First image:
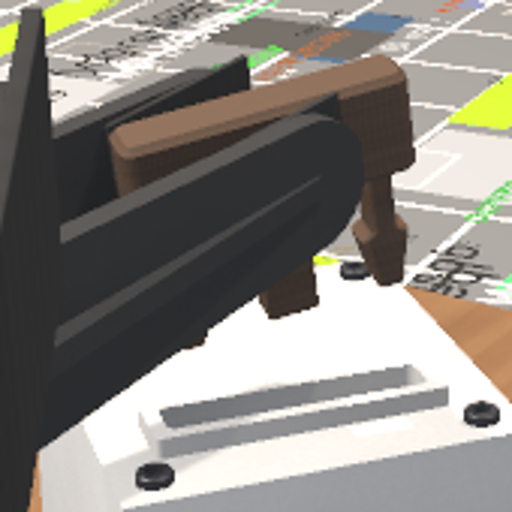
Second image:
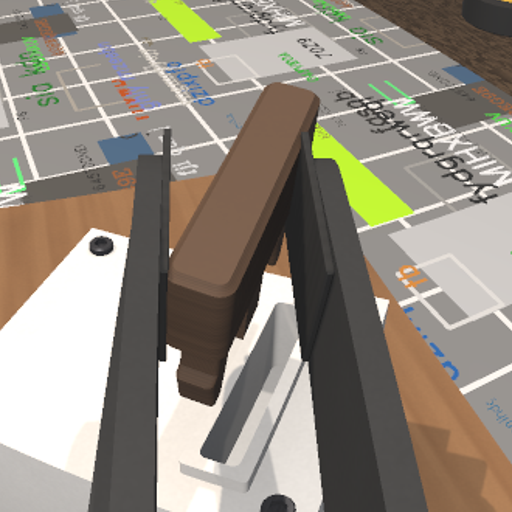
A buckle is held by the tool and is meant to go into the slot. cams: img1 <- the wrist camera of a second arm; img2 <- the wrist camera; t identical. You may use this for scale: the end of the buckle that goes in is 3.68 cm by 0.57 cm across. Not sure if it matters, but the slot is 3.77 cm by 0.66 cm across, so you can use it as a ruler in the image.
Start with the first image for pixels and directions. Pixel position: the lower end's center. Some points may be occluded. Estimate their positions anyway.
x=288, y=306
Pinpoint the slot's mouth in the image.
x=294, y=395
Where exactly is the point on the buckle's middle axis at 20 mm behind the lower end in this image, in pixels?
x=271, y=183
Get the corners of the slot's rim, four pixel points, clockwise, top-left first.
x=156, y=409, x=412, y=363, x=429, y=382, x=168, y=430
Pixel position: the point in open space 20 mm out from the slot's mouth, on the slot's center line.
x=291, y=261
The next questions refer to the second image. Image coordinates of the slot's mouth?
x=259, y=376
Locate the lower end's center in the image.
x=233, y=318
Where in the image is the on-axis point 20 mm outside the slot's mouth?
x=263, y=289
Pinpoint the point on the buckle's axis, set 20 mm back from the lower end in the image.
x=244, y=236
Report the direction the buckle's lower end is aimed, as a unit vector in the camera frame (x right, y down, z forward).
[-0.06, 0.79, 0.60]
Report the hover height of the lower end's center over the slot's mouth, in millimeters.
11
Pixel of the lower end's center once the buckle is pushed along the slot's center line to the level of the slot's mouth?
x=233, y=364
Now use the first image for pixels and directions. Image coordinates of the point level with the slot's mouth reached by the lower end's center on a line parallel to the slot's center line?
x=290, y=379
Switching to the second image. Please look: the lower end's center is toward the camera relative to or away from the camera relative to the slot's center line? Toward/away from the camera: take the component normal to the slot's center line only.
away
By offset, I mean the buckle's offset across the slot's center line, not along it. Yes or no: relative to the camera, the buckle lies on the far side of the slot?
Yes
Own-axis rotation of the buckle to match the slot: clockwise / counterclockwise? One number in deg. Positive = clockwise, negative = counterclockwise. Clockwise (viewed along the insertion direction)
+2
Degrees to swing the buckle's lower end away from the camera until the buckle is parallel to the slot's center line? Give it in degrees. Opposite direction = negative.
-10
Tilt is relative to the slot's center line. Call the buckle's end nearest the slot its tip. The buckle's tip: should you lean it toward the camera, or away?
toward
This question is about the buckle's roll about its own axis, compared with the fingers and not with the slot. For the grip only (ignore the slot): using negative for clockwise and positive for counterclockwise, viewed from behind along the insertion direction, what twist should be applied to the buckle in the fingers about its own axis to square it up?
23°
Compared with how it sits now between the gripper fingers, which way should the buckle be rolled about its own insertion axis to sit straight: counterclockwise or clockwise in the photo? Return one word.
counterclockwise
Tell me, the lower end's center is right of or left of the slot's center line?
left
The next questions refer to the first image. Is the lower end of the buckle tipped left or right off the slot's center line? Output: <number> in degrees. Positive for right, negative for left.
+6
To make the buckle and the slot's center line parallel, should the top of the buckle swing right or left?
right
